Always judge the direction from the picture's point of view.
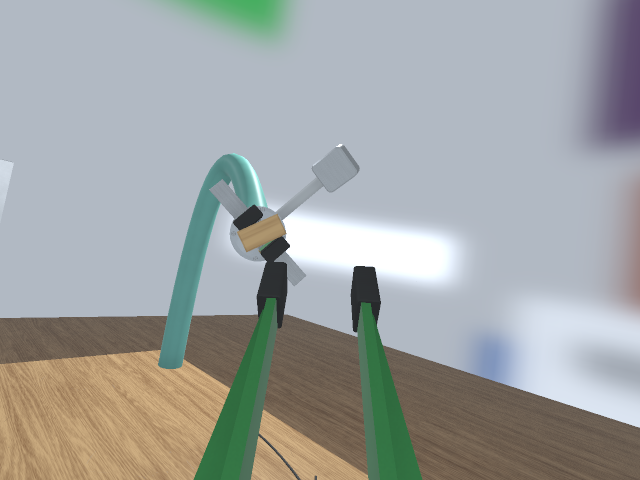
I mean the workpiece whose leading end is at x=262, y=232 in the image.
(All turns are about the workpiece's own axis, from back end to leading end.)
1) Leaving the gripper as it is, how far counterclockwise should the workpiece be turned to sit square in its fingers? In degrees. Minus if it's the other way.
16
